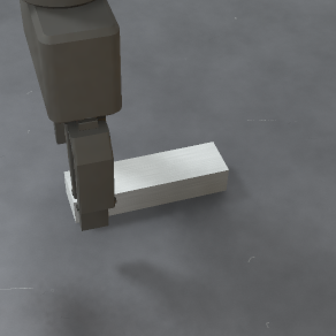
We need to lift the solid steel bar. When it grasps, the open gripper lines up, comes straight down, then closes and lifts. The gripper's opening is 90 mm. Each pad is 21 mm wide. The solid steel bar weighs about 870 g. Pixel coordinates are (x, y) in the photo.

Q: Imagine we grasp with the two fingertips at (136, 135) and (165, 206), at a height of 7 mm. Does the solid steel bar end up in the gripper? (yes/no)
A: yes
